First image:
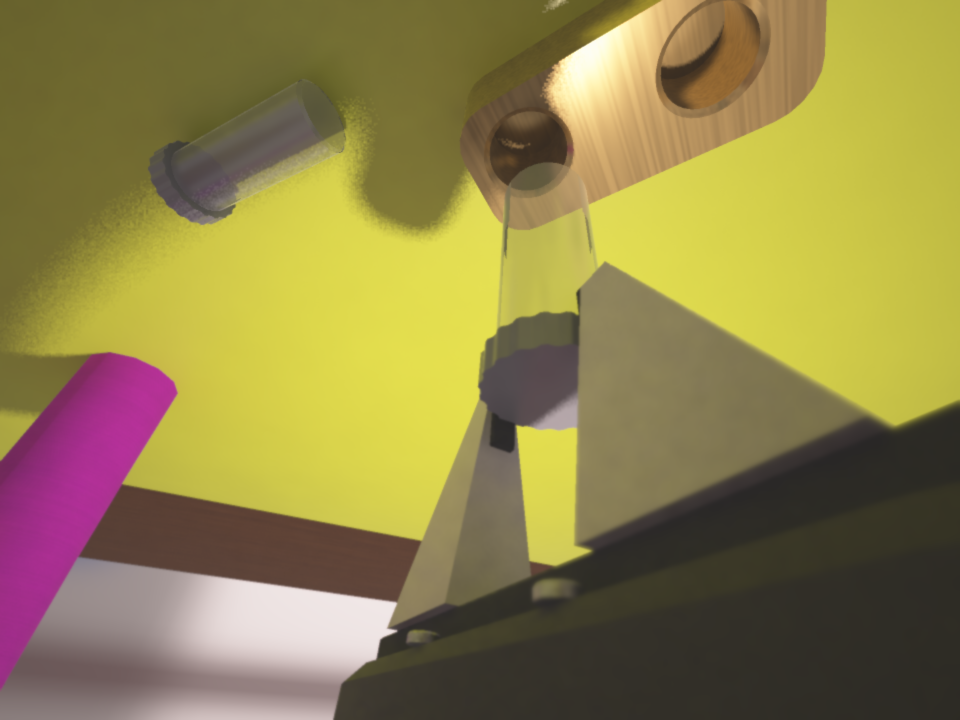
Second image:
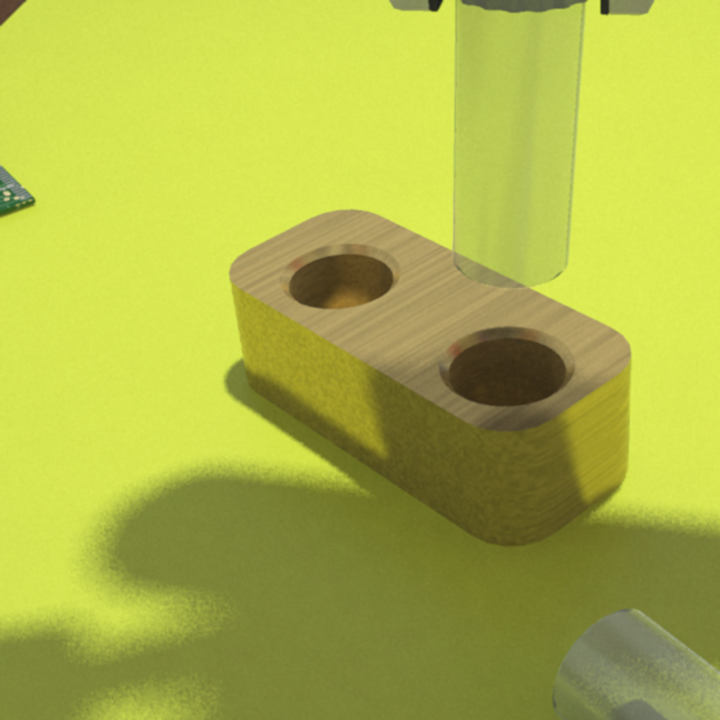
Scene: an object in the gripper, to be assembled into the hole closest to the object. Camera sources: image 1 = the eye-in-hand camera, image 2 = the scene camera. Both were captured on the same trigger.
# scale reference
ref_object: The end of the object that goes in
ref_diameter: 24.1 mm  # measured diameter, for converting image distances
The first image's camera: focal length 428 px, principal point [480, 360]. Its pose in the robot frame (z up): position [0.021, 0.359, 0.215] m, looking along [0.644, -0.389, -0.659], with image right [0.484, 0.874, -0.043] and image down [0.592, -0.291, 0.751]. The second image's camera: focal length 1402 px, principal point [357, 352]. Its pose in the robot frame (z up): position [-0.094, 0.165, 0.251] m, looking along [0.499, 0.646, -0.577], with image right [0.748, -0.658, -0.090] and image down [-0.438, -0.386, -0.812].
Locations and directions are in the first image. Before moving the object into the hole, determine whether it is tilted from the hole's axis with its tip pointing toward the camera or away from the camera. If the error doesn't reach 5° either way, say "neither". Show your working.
Tip at [544, 200]
50 mm back along its center line: [550, 324]
If it were straight, that would be at [557, 316]
The difference has a component of 8.0 px away from the camera
At about 3.27 px/mm, that's 8.0 / 3.27 = 2.4 mm
Its rear end leans asin(2.4 / 50) = 3° that way, so its tip points toward the camera
Final answer: neither

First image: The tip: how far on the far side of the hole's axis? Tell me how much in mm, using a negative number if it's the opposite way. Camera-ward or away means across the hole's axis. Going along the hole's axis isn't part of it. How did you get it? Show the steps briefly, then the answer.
The first image: tip at [544, 200], hole at [528, 156]
The second image: tip at [510, 260], hole at [506, 365]
Let g be the gap along the axis, d the offset away from the first image's camera, and s the offset to the right in the first image
s ≈ 3.8 mm
In the first image it looks 12.5 mm out along the axis: 0.4 g + 0.92 d - 0.03 s = 12.5
In the second image it looks 21.8 mm out along the axis: 0.81 g + 0.27 d + 0.53 s = 21.8
Solving: g = 23.2 mm, d = 3.6 mm
Final answer: 3.6

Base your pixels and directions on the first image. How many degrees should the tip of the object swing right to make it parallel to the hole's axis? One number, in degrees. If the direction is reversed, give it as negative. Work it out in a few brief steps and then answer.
Tip at [544, 200]
50 mm back along its center line: [550, 324]
If it were straight, that would be at [557, 316]
The difference has a component of 8.1 px left
At about 4.59 px/mm, that's 8.1 / 4.59 = 1.8 mm
Its rear end leans asin(1.8 / 50) = 2° that way, so its tip points right
Final answer: -2

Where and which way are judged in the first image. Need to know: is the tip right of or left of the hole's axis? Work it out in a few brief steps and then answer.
Tip at [544, 200], hole at [528, 156]
Gap along the axis ≈ 23.3 mm
Pushed straight in, it lands at [540, 165]
Its miss has a component of 11.7 px right
Scale that way ≈ 3.09 px/mm
Offset = 11.7 / 3.09 = 3.8 mm
Final answer: Right

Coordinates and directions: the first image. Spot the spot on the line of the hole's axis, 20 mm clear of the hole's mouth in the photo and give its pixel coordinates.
[530, 185]

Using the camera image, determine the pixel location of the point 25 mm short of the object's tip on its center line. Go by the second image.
[514, 153]

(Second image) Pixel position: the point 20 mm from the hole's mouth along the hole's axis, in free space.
[503, 287]

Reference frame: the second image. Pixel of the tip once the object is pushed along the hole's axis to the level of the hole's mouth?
[513, 351]

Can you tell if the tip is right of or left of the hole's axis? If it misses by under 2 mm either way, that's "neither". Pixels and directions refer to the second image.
neither

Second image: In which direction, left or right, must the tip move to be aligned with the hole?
Left
